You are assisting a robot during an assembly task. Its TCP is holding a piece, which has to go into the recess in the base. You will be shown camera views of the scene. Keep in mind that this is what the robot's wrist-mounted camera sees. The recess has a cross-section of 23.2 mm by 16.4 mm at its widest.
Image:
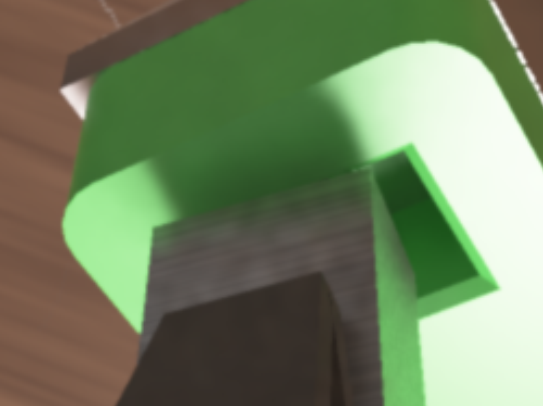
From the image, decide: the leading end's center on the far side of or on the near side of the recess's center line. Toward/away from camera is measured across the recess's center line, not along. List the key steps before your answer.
Leading end at [285, 249], recess at [329, 270]
Gap along the axis ≈ 3.9 mm
Pushed straight in, it lands at [285, 221]
Its miss has a component of 49.1 px to the near side
Scale that way ≈ 8.43 px/mm
Offset = 49.1 / 8.43 = 5.8 mm
Answer: near side
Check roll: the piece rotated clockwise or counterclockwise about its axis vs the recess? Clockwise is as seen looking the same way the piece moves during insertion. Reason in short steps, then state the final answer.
Across its leading end, its midline runs from [181, 277] to [392, 221]
Matched to the recess, that would run from [188, 288] to [386, 209]
So it's rolled about 9° clockwise
Answer: clockwise
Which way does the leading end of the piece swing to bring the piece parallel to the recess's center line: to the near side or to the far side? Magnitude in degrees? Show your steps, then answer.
If it were straight, the piece would be seen about 40° from end-on
It's seen about 42° from end-on
Its rear end leans 42 - 40 = 2° to the far side, so its leading end points to the near side
Answer: far side, 2°
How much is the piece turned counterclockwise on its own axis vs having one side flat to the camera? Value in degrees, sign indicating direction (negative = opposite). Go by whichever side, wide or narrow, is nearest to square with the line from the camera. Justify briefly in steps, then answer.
Across its leading end, its midline runs from [181, 277] to [392, 221]
Square to the camera, that would run from [172, 248] to [397, 251]
So it's rolled about 20° counterclockwise
Answer: 20
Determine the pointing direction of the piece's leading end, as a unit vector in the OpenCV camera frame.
[0.03, -0.66, 0.75]
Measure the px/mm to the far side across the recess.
8.2
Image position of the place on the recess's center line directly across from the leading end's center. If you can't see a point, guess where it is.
[329, 298]
